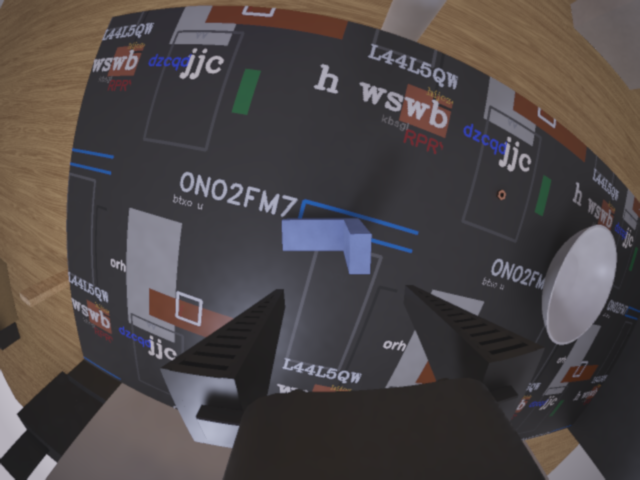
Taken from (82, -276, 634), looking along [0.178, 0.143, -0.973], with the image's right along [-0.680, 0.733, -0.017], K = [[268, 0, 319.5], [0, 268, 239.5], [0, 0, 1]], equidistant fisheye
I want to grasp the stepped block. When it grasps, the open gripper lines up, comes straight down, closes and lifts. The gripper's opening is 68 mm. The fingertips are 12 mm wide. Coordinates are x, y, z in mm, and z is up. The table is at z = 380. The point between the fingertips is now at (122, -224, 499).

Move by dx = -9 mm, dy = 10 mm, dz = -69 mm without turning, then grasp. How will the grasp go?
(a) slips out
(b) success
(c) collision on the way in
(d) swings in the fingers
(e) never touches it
b

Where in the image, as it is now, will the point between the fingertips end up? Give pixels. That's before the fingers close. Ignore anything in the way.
(355, 260)

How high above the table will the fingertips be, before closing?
50 mm

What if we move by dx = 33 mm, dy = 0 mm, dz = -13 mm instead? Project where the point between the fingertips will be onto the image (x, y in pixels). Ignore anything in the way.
(307, 321)

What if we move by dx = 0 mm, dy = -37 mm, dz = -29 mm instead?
(300, 241)
